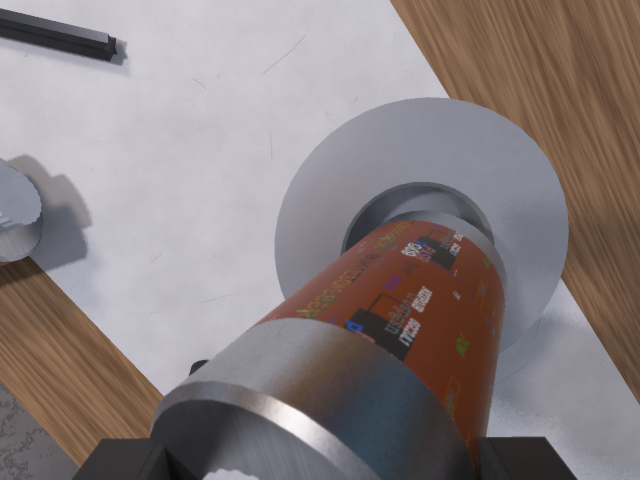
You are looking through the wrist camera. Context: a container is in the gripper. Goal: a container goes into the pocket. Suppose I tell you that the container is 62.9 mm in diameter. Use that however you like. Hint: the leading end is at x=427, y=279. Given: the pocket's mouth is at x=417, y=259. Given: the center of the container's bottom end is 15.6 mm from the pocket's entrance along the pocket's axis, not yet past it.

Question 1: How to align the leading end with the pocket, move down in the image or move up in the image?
up

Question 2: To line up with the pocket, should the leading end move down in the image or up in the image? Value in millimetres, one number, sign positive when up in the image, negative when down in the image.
4.5
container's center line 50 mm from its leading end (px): x=391, y=339
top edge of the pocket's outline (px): x=422, y=186
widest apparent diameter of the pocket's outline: 148 px
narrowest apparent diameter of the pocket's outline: 136 px

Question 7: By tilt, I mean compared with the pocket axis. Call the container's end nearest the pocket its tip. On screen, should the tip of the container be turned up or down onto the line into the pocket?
down
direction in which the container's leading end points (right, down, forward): [0.47, -0.30, 0.83]

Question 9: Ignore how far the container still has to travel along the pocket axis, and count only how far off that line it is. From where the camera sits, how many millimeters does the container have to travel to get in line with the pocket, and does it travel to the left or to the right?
1.0 mm, to the left
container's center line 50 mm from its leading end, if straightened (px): x=472, y=335
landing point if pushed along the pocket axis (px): x=418, y=268
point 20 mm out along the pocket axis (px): x=429, y=273
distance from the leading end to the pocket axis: 4.6 mm
